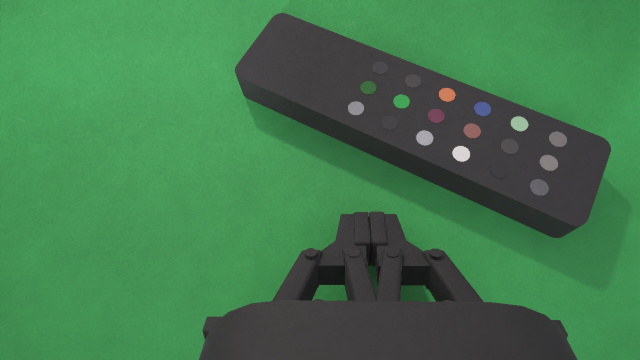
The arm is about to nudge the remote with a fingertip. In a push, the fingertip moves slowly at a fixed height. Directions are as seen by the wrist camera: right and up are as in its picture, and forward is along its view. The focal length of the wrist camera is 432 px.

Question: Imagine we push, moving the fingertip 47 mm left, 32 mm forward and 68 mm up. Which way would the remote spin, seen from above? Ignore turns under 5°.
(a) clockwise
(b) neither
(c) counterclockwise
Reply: a

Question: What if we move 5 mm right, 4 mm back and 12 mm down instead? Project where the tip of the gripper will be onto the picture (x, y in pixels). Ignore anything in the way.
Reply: (381, 254)
